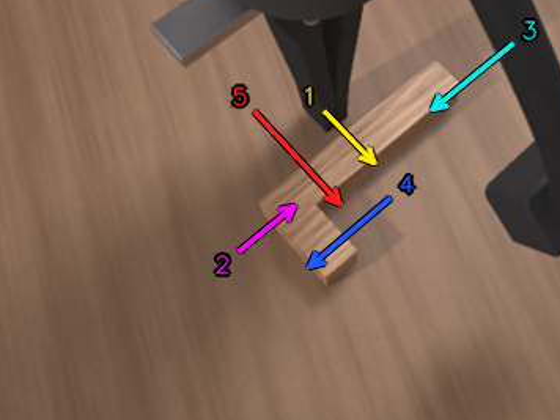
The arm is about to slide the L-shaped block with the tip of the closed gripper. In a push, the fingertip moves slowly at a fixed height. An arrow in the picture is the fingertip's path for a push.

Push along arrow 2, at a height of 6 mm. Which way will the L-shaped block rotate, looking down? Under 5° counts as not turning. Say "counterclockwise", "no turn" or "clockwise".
no turn
